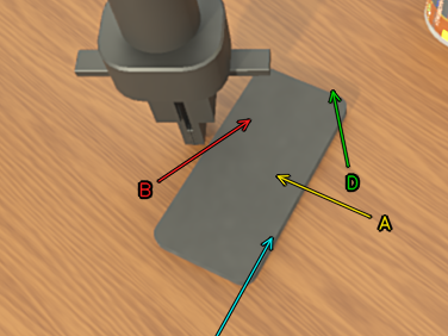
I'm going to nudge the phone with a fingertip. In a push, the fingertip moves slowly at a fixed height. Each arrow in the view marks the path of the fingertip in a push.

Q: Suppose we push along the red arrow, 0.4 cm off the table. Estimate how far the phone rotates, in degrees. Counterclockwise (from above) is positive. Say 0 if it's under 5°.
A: -10
